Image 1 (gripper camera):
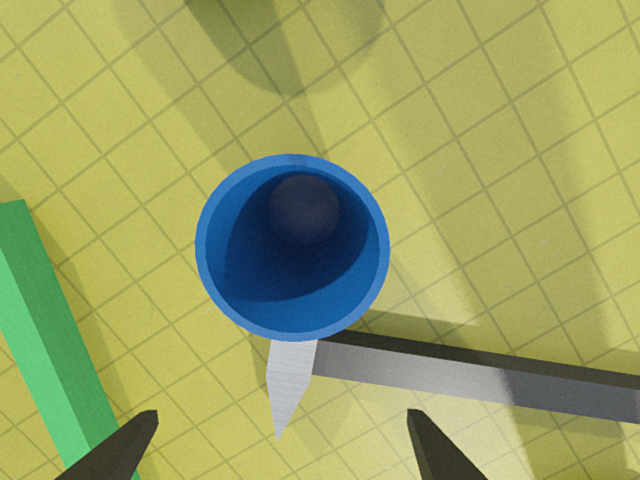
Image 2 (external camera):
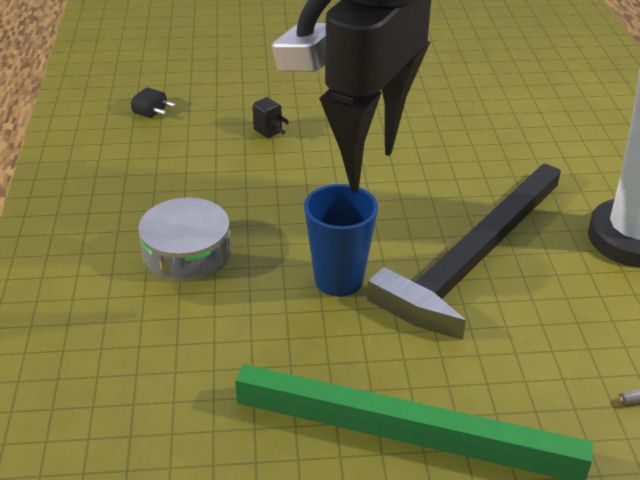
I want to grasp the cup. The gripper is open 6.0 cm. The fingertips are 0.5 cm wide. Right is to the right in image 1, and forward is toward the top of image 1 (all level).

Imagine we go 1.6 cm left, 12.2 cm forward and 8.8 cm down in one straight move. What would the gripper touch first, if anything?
Nothing
